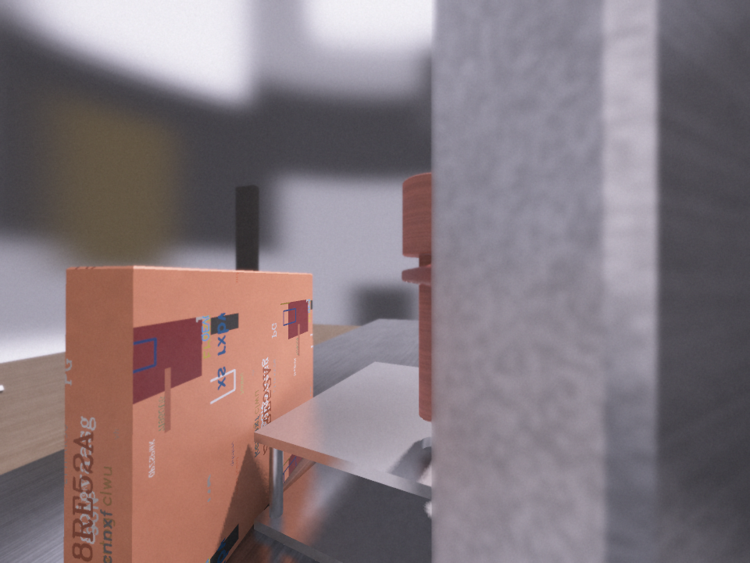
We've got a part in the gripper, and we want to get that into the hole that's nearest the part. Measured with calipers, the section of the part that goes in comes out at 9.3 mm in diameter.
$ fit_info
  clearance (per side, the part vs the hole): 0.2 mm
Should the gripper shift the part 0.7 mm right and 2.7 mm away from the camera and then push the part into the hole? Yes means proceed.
No. That move goes the wrong way. Shift the part 0.7 mm right and 2.7 mm toward the camera. Then guide it straight in.
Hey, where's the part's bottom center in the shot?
(431, 416)
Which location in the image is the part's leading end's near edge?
(431, 422)
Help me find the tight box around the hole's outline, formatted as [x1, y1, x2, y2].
[420, 436, 448, 452]
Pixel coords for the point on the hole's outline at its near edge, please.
(434, 452)
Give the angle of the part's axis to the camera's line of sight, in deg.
65 deg
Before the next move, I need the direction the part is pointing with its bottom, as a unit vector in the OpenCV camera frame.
[0.00, 1.00, -0.02]
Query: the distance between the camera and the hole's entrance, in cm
11.6 cm
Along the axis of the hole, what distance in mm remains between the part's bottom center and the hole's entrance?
8.1 mm
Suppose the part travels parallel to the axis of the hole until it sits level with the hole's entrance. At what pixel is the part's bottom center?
(432, 439)
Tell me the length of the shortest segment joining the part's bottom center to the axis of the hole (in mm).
2.8 mm
